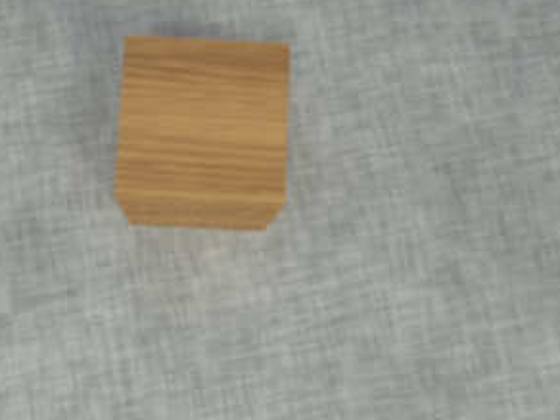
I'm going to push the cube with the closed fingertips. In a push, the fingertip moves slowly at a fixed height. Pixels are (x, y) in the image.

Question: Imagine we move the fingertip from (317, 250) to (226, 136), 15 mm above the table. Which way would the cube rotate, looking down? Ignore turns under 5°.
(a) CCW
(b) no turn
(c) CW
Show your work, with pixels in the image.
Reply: In the image, it goes mostly up.
The center of mass is at (201, 144). Projected to the push's height, it's at (200, 154).
The push's line passes right of the center of mass.
Pushing up, right of the center of mass, turns it counterclockwise.
Answer: a
